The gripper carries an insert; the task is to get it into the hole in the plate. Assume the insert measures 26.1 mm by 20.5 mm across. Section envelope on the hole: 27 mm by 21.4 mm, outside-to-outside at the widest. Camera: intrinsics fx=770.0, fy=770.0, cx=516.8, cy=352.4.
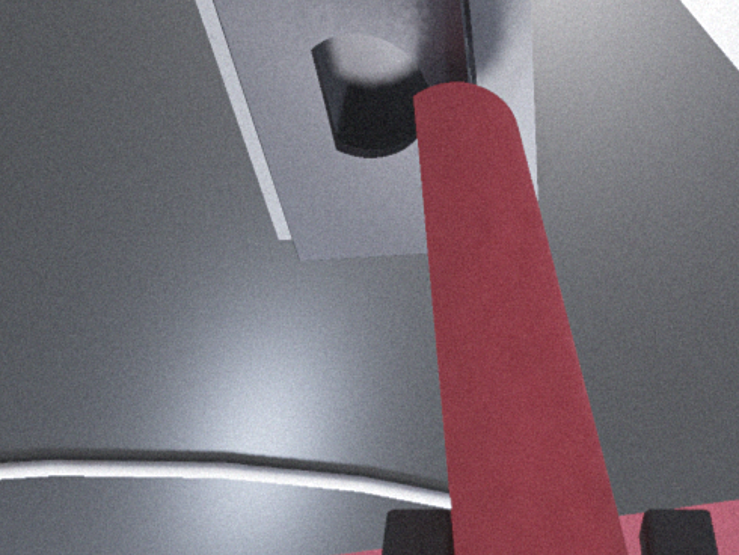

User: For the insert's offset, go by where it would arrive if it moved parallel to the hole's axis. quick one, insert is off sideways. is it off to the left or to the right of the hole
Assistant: to the right
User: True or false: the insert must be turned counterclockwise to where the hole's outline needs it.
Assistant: True
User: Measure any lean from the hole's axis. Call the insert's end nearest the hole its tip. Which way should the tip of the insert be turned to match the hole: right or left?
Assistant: Right
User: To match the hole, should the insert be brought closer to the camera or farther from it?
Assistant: Closer
